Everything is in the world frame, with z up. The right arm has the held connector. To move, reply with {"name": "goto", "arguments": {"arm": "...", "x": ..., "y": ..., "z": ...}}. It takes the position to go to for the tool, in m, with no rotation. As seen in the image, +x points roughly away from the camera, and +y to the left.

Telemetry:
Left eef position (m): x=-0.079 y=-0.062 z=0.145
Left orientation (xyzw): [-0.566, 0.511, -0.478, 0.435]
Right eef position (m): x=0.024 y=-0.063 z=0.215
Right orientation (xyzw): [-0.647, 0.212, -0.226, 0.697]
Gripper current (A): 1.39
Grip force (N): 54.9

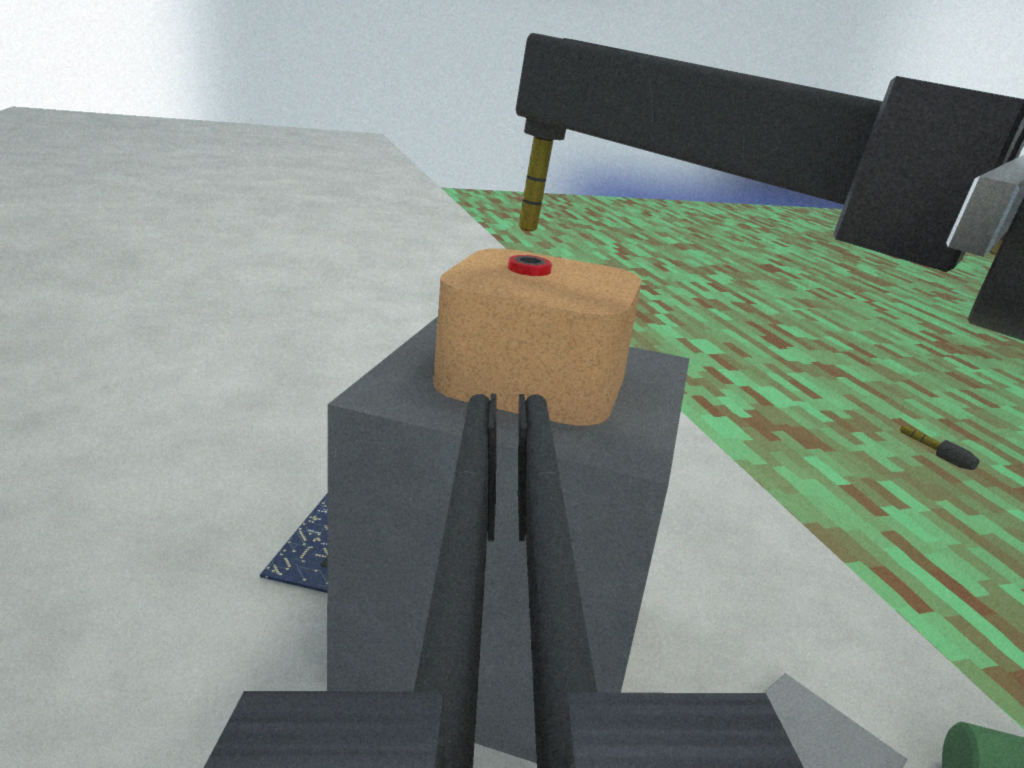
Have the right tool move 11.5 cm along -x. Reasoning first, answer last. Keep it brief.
Now at x=0.024 y=-0.063 z=0.215
Move by x=-0.115 y=0.000 z=0.000
x: 0.024 - 0.115 = -0.091
y: -0.063 + 0.000 = -0.063
z: 0.215 + 0.000 = 0.215
Answer: {"name": "goto", "arguments": {"arm": "right", "x": -0.091, "y": -0.063, "z": 0.215}}
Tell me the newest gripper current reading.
1.39 A
